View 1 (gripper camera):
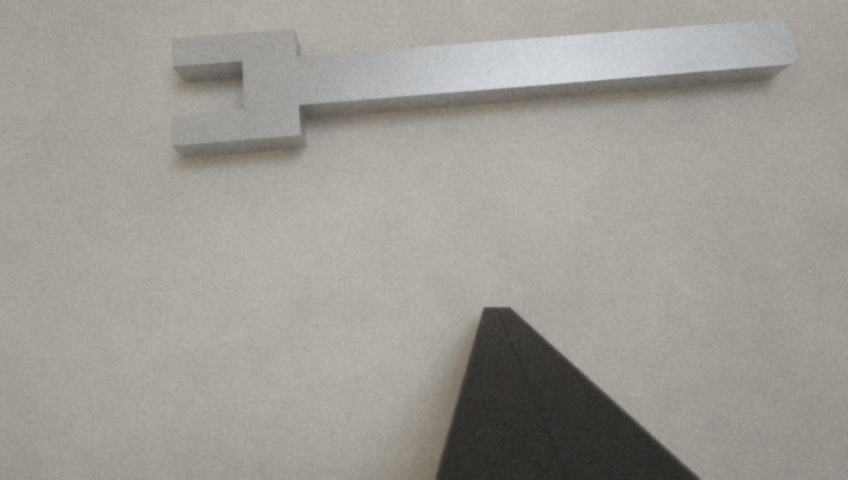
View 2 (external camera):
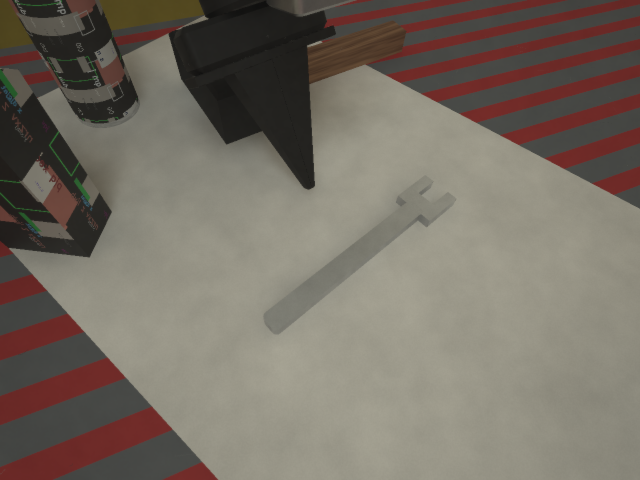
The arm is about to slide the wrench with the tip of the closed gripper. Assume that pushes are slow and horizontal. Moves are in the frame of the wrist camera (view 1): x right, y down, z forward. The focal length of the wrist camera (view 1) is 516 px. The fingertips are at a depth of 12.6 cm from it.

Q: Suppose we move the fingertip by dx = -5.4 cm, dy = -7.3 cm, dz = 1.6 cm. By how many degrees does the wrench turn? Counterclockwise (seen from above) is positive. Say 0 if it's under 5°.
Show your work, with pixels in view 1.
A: The push goes from [494, 318] to [290, 43].
In view 1, it goes mostly up.
The center of mass is at [462, 75].
The push's line passes left of the center of mass.
Pushing up, left of the center of mass, turns it clockwise.
Answer: -14

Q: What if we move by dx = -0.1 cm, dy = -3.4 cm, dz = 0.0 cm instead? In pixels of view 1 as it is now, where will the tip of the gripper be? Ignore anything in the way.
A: [491, 178]

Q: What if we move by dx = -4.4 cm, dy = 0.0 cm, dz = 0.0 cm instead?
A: [313, 318]

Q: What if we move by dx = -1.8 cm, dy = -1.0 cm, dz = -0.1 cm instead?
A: [420, 280]

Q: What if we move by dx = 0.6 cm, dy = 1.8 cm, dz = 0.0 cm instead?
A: [520, 393]
